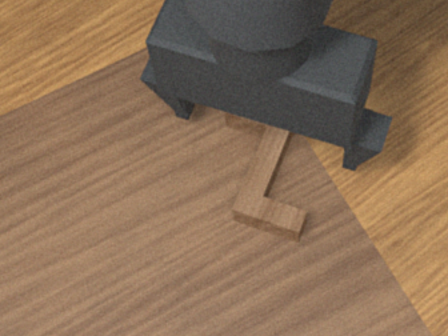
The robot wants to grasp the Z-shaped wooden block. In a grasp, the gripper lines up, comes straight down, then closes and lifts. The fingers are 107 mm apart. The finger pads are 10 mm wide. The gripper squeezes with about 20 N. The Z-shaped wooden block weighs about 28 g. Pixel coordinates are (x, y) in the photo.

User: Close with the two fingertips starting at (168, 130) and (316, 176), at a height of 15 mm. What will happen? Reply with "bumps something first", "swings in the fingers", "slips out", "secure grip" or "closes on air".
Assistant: secure grip
